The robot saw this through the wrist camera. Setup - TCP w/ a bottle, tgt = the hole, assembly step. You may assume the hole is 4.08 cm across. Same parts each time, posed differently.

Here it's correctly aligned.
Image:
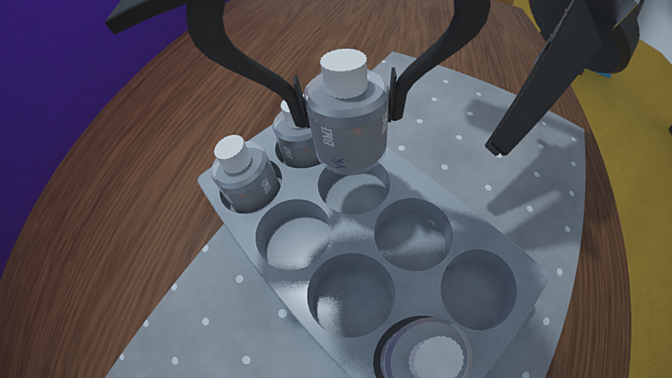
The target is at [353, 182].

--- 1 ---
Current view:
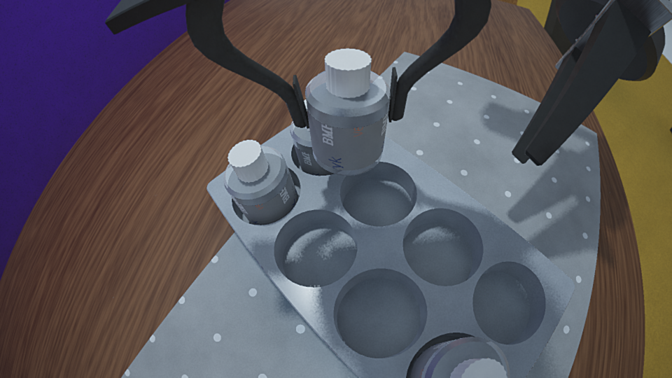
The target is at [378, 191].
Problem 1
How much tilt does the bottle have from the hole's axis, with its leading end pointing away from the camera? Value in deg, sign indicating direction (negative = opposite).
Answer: -1
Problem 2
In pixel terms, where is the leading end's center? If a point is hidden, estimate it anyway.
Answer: [347, 150]
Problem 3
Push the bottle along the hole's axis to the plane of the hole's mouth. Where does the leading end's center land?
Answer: [350, 177]
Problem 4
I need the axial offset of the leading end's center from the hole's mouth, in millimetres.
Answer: 22.4

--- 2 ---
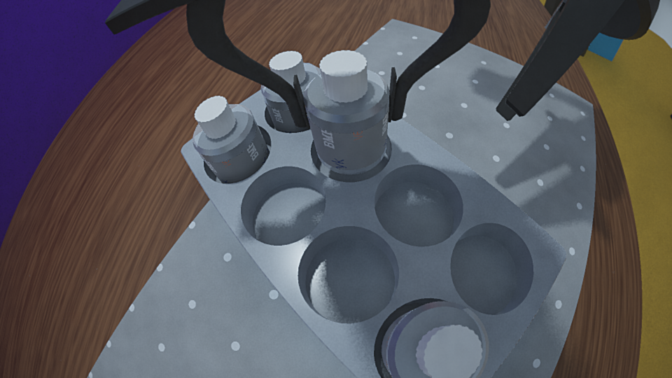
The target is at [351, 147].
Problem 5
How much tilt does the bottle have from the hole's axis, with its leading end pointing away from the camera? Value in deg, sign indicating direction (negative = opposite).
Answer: 0
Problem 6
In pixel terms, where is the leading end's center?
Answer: [351, 147]
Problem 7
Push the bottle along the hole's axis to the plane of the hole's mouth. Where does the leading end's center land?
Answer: [351, 151]
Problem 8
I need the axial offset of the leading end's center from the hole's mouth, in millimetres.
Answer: 2.8

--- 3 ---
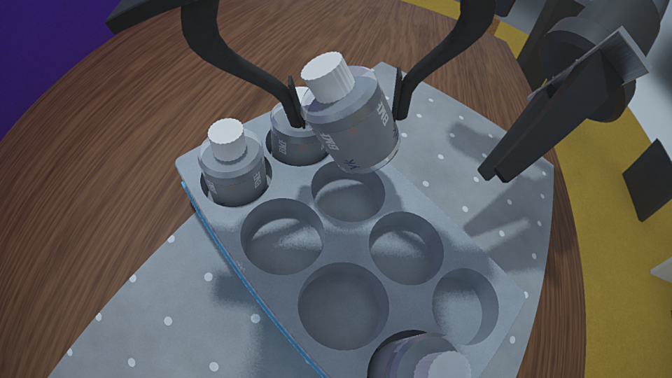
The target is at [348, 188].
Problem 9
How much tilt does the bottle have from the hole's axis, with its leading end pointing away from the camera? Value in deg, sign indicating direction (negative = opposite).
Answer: 11
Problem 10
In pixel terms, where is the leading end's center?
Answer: [368, 147]
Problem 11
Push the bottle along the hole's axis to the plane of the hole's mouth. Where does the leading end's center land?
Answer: [357, 180]
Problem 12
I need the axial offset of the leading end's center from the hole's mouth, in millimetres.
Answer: 27.1

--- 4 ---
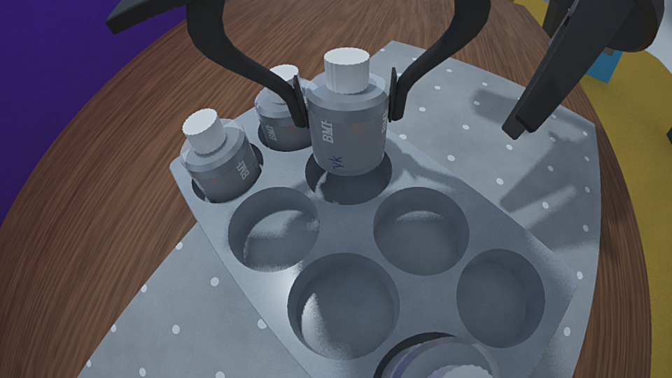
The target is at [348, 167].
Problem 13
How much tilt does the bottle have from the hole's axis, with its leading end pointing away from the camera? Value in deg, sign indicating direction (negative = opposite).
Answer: -5
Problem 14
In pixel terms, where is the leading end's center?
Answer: [348, 153]
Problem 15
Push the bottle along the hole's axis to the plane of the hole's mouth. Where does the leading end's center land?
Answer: [348, 155]
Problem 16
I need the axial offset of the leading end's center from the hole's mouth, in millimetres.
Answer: 1.5

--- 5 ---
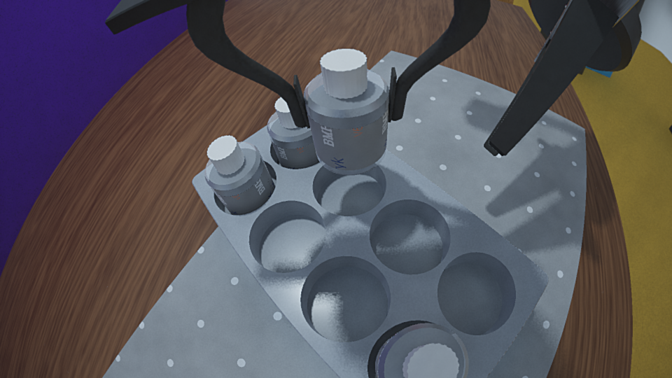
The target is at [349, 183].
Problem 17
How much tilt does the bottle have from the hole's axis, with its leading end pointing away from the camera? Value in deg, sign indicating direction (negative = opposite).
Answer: 0
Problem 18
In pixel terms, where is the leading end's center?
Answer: [351, 150]
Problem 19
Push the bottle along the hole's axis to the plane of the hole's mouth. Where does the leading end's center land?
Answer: [353, 179]
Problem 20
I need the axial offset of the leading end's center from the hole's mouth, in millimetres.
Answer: 24.7

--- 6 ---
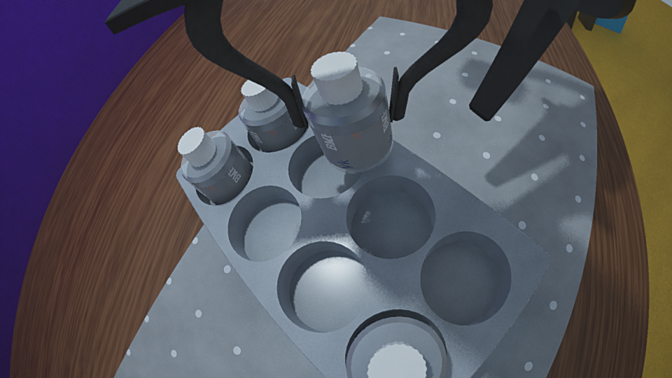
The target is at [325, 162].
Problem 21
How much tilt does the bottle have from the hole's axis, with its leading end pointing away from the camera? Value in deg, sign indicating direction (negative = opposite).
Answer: -1
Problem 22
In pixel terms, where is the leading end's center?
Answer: [358, 146]
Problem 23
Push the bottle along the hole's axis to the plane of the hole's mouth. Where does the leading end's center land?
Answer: [360, 155]
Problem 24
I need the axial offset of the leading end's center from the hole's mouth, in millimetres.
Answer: 8.1

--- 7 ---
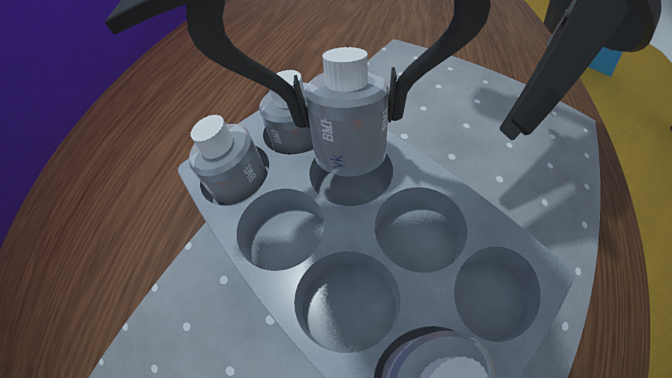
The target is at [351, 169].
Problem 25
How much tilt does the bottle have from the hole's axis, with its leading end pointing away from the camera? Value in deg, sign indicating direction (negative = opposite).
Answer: -9
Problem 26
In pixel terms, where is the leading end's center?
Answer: [350, 154]
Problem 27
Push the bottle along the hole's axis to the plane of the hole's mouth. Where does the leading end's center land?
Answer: [350, 162]
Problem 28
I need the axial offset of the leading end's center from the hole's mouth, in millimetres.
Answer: 6.3
